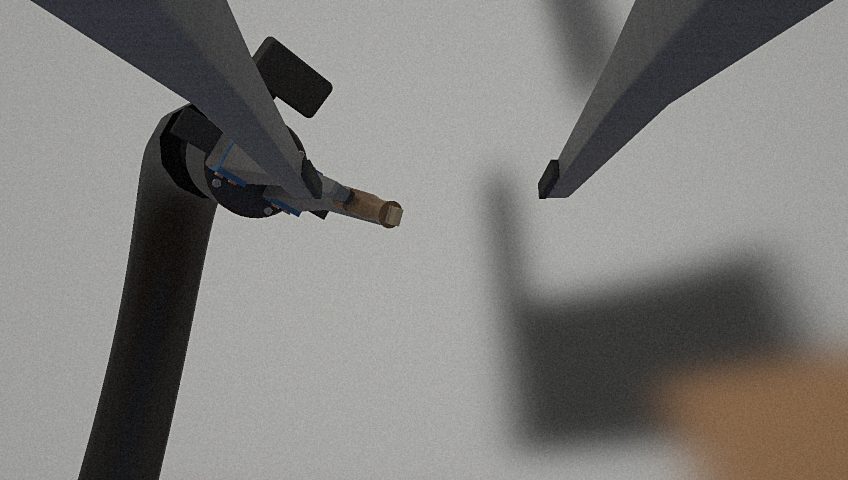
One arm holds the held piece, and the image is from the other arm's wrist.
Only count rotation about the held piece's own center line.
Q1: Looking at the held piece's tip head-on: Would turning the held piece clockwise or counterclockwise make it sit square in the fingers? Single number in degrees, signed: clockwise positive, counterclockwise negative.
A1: +16
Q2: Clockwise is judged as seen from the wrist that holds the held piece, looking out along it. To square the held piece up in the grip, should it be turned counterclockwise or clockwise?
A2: counterclockwise
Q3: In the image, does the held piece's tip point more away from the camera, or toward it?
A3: toward
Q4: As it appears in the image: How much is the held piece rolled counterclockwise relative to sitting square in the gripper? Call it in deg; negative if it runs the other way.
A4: +16
